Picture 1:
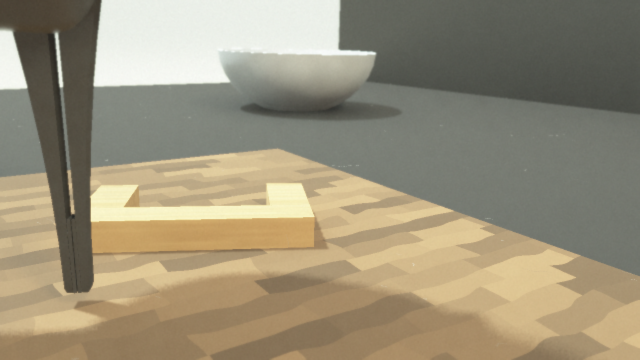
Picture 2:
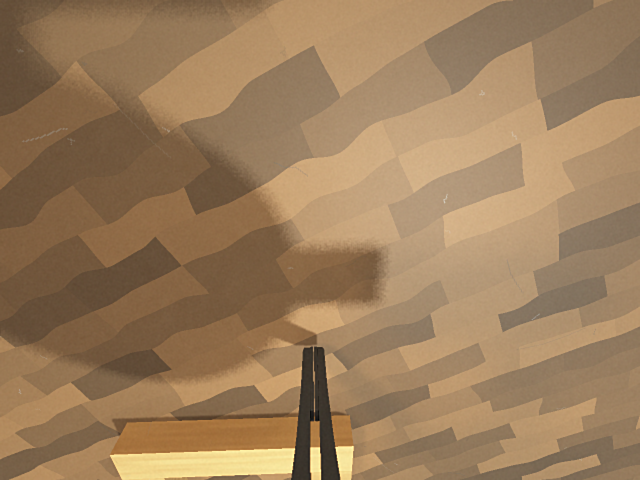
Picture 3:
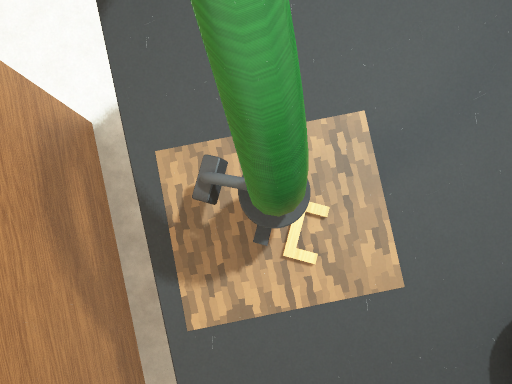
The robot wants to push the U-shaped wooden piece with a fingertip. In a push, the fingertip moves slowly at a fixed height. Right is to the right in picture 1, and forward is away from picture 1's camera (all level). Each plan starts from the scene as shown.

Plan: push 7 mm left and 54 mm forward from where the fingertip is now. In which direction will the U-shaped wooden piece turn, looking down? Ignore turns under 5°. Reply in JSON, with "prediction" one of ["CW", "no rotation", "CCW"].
{"prediction": "CW"}

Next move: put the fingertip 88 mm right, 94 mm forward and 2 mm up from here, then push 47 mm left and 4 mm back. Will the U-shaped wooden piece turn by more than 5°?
Yes.

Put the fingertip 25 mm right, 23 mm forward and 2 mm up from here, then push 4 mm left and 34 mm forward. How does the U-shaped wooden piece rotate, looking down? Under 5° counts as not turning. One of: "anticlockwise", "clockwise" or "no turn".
no turn
